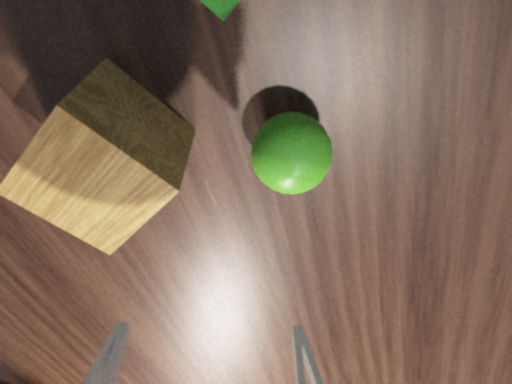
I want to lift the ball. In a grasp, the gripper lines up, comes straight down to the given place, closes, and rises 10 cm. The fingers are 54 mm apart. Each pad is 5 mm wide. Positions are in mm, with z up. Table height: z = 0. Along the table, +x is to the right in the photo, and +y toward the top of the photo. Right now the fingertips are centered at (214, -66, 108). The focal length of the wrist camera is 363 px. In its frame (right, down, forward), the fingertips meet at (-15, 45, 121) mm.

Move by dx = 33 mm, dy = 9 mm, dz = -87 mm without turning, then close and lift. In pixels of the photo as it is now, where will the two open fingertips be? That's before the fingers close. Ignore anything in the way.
(237, 160) and (343, 163)

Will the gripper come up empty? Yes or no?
No

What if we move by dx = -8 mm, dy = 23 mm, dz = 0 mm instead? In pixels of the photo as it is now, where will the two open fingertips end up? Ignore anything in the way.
(83, 280) and (269, 284)

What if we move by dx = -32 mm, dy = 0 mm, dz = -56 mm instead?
(93, 214) and (212, 218)

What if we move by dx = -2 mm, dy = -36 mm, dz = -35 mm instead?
(162, 302) and (277, 304)

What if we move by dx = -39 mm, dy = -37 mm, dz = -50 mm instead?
(95, 278) and (202, 281)
